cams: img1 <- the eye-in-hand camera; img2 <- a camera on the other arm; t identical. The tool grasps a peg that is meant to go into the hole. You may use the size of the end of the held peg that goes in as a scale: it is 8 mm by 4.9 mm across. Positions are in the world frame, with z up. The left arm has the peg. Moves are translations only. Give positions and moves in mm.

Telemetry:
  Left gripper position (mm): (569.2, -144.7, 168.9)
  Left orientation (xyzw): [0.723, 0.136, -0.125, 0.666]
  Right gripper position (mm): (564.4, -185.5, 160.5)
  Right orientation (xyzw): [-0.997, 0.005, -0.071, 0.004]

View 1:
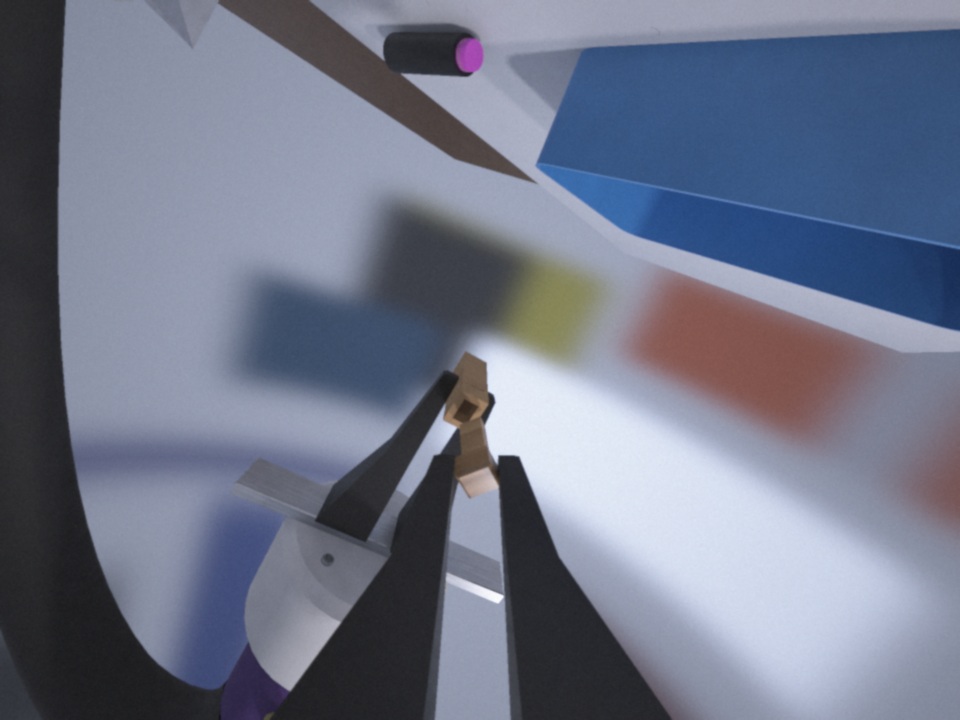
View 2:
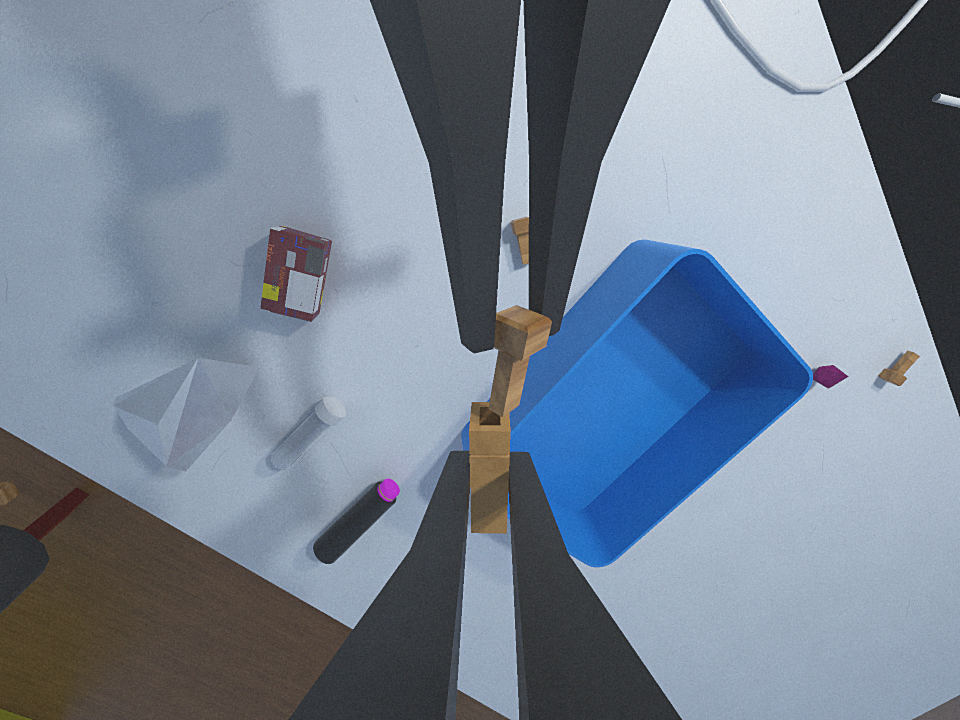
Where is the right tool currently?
(564.4, -185.5, 160.5)

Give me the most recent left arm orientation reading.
[0.723, 0.136, -0.125, 0.666]
